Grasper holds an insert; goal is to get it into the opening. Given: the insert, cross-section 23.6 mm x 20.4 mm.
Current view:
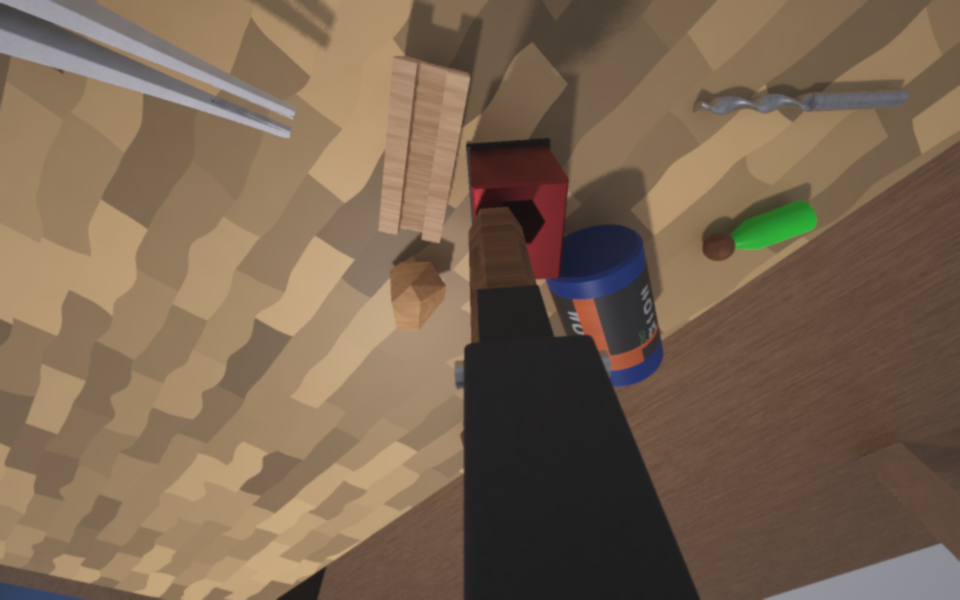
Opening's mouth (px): [517, 223]
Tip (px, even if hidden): [494, 228]
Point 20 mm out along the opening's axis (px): [523, 245]
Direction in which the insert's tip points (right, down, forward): [-0.04, -0.63, 0.78]
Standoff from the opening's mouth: 3 mm
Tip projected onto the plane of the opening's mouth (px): [494, 225]
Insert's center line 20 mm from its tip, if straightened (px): [498, 251]
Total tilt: 1 degree
